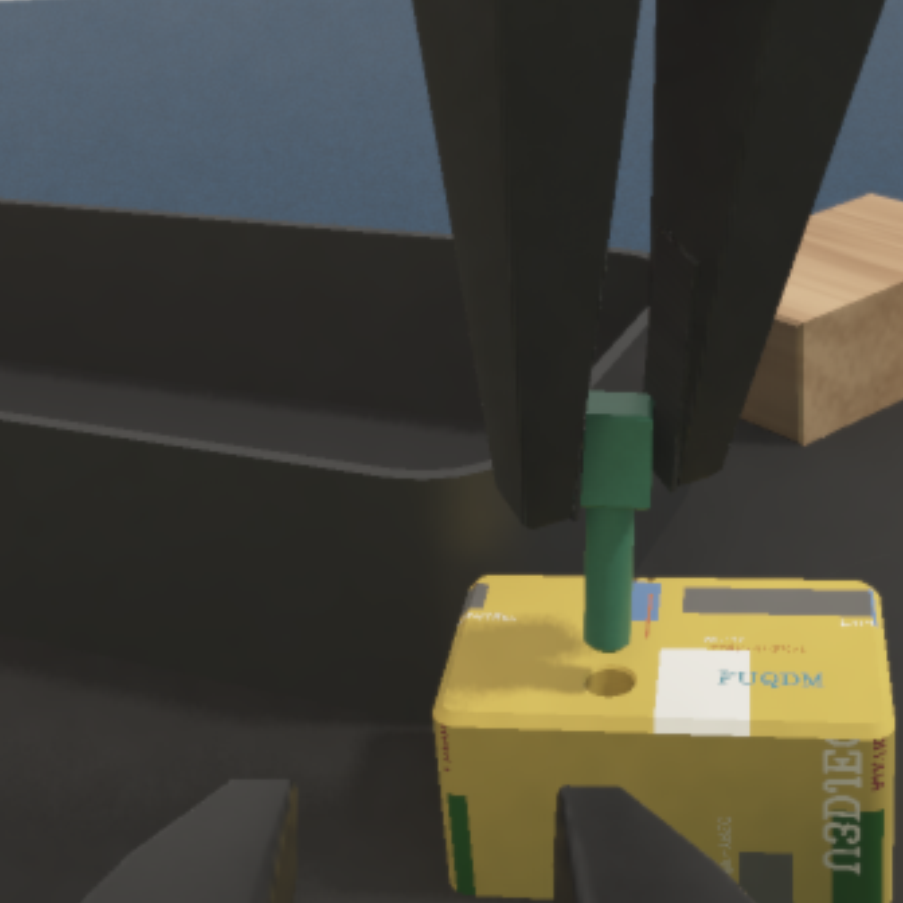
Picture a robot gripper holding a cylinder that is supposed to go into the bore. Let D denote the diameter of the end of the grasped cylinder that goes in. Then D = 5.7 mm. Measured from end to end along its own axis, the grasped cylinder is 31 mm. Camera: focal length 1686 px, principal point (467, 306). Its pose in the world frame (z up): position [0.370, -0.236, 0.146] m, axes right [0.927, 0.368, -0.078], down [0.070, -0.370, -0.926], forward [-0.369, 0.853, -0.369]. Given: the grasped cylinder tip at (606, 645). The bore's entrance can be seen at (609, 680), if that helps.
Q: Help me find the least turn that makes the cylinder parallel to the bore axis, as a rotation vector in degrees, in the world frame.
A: [8, -2, 0]

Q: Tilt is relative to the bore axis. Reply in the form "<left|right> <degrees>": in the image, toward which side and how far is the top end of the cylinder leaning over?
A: right 4

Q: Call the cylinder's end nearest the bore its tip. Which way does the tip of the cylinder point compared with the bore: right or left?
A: Left

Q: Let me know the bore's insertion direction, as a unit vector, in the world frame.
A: [0.00, 0.00, -1.00]

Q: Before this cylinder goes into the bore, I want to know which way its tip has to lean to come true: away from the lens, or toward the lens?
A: Away from the lens

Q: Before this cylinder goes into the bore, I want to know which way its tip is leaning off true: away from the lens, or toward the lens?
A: Toward the lens

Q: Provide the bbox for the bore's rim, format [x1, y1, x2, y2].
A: [584, 666, 633, 694]

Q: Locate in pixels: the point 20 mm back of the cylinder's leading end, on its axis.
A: (610, 489)

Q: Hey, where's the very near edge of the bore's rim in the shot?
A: (610, 694)

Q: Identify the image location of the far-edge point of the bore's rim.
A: (608, 666)

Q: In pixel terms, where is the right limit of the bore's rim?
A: (633, 679)

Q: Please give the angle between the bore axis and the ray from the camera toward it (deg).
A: 56

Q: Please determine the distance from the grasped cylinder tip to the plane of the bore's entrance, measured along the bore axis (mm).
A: 5

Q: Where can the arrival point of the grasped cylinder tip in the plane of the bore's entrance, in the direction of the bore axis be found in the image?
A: (608, 680)

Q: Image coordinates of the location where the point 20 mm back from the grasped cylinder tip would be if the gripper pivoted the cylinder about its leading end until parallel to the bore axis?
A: (598, 498)
